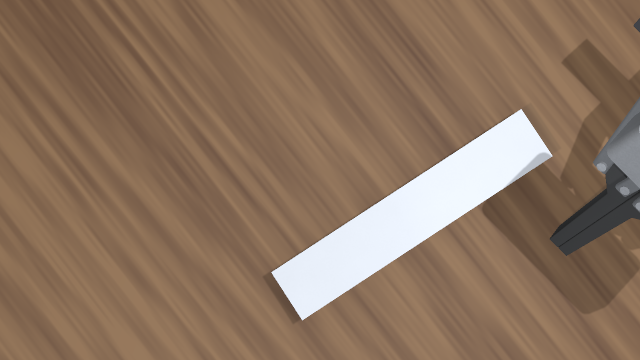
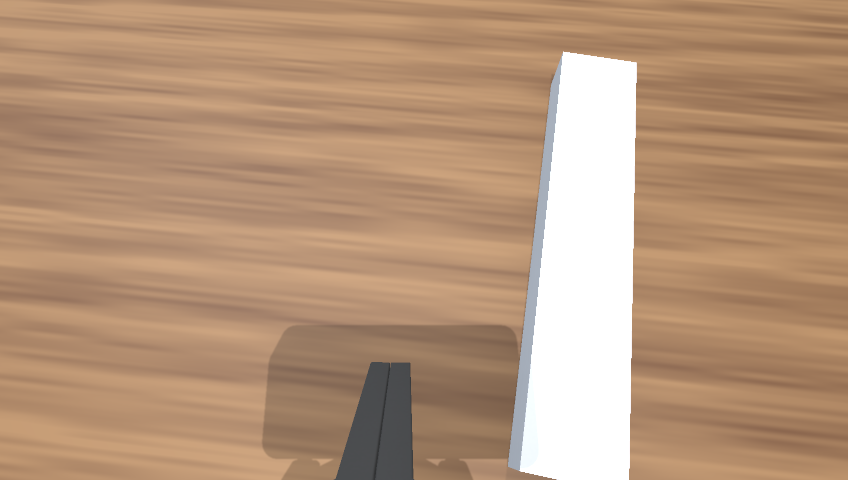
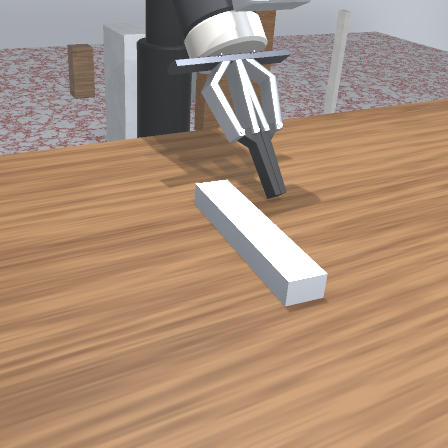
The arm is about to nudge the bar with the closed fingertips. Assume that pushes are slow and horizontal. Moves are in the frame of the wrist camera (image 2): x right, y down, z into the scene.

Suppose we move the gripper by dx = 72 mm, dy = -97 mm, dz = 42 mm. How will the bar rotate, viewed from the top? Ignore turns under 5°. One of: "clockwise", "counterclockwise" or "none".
clockwise

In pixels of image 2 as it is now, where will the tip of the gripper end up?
[577, 105]

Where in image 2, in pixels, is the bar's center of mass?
[580, 239]
